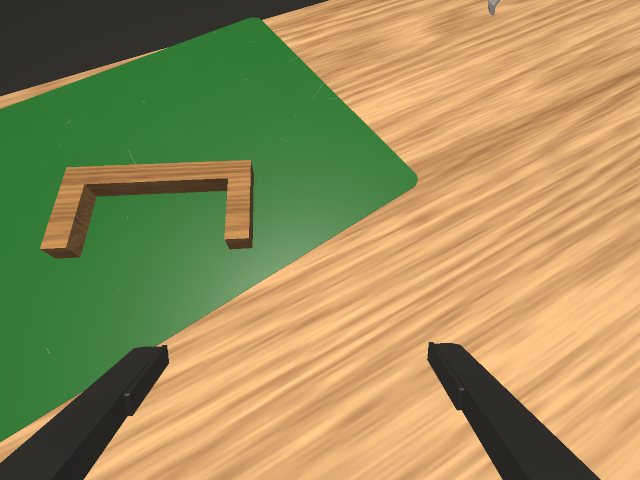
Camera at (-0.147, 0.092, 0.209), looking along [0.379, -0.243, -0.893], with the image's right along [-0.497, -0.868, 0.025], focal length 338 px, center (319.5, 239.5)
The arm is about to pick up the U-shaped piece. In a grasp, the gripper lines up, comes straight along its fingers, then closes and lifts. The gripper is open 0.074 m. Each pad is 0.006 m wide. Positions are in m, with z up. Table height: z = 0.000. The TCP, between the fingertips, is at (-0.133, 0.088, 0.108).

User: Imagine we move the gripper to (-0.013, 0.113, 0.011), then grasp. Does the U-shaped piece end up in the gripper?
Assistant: No.

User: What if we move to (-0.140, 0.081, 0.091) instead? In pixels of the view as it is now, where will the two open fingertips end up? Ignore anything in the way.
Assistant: (215, 371) and (441, 368)

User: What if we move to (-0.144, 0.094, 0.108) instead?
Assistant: (157, 406) and (434, 402)

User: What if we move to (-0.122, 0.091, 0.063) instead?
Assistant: (192, 351) and (372, 349)
